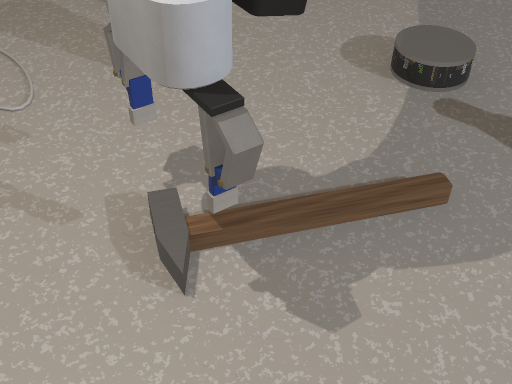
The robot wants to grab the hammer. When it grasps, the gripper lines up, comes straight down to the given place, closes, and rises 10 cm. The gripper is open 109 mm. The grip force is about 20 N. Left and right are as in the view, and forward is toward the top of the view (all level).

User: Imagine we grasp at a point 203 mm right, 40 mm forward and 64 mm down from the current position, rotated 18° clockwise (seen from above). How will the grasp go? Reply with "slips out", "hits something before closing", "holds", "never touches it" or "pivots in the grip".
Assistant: pivots in the grip
